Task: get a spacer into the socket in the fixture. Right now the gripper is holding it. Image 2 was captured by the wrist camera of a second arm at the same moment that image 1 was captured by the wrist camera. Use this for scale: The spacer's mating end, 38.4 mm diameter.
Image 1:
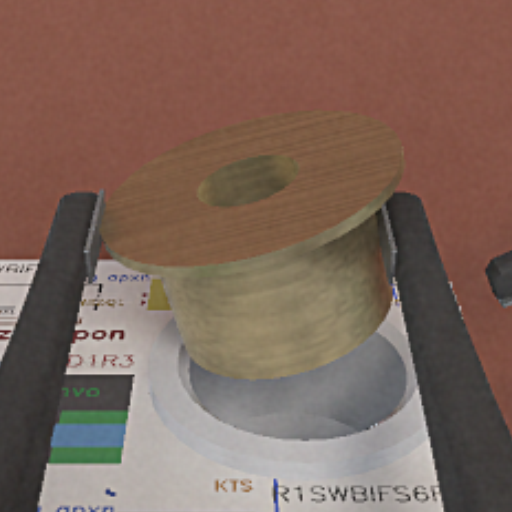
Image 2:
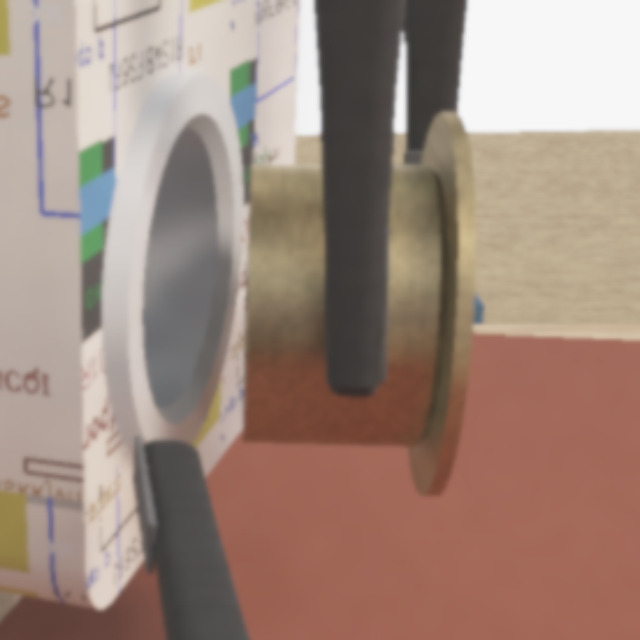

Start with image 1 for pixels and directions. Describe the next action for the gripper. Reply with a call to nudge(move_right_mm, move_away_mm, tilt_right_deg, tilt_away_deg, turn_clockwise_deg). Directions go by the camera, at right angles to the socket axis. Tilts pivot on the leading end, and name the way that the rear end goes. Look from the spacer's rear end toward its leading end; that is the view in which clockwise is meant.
nudge(2.3, -4.7, 15, 1, 0)
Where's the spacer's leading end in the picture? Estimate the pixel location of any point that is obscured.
(286, 310)
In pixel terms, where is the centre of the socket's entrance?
(297, 359)
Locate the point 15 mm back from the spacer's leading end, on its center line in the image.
(265, 238)
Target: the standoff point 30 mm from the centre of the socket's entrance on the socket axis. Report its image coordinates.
(303, 209)
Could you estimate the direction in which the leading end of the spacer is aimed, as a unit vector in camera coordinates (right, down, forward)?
[0.26, 0.85, 0.45]
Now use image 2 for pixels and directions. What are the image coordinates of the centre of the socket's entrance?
(192, 271)
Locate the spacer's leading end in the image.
(246, 305)
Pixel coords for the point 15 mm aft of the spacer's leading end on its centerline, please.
(356, 306)
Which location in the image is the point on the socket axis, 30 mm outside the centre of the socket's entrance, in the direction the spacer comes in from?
(412, 289)
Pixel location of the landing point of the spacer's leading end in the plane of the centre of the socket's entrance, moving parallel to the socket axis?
(195, 301)
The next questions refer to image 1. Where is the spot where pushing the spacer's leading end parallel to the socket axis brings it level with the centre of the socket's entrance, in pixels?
(285, 344)
